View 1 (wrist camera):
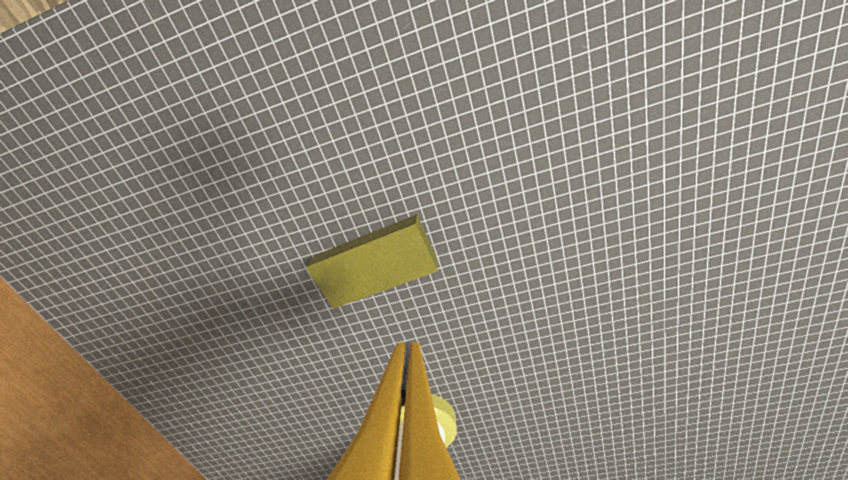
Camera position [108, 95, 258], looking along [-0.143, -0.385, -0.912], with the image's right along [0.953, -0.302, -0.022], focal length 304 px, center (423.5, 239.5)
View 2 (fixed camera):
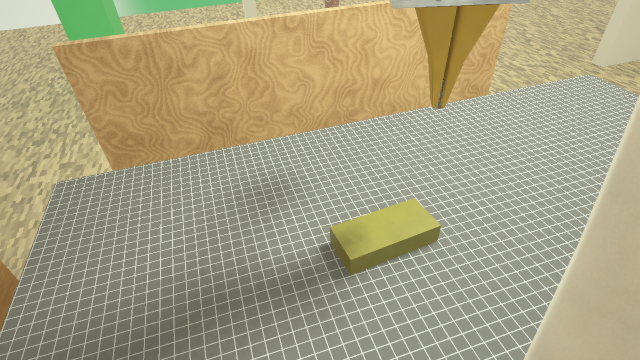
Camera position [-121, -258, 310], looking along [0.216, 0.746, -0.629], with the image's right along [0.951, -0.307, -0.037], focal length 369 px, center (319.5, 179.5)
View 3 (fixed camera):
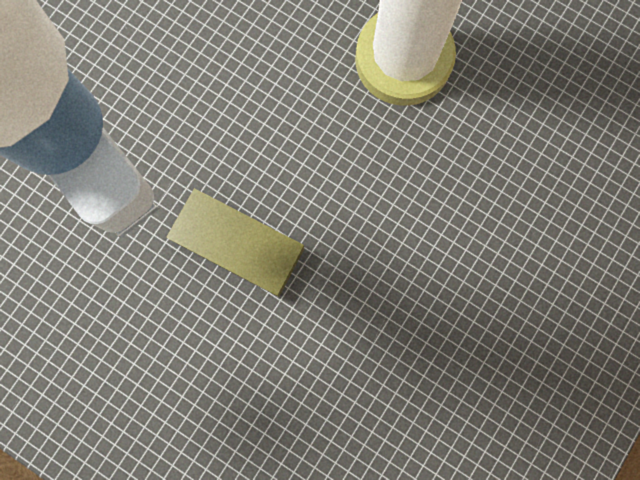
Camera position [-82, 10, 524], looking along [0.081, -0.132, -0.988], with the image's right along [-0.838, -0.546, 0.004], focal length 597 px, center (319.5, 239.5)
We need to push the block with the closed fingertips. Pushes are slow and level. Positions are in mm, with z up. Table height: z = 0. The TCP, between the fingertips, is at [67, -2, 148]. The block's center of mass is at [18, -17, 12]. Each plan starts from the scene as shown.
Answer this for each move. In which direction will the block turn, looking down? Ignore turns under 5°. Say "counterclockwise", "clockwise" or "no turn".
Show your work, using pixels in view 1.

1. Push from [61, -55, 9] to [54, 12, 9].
Center of mass: [373, 262]
Path: [430, 283] to [401, 223]
Looking along the push, its line passes 39 mm right of the center of mass.
Pushing on the right turns it counterclockwise.
Answer: counterclockwise

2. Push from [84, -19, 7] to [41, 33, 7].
Center of mass: [373, 262]
Path: [443, 243] to [378, 204]
Looking along the push, its line passes 49 mm right of the center of mass.
Pushing on the right turns it counterclockwise.
Answer: counterclockwise

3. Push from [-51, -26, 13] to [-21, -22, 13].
Center of mass: [373, 262]
Path: [310, 289] to [337, 278]
The line of the push goes through the center of mass.
That leaves almost no lever to turn it.
Answer: no turn

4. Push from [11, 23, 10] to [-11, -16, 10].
Center of mass: [373, 262]
Path: [349, 225] to [344, 269]
Looking along the push, its line passes 26 mm right of the center of mass.
Pushing on the right turns it counterclockwise.
Answer: counterclockwise

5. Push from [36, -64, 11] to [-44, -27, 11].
Center of mass: [373, 262]
Path: [409, 298] to [317, 287]
Looking along the push, its line passes 35 mm left of the center of mass.
Pushing on the left turns it clockwise.
Answer: clockwise
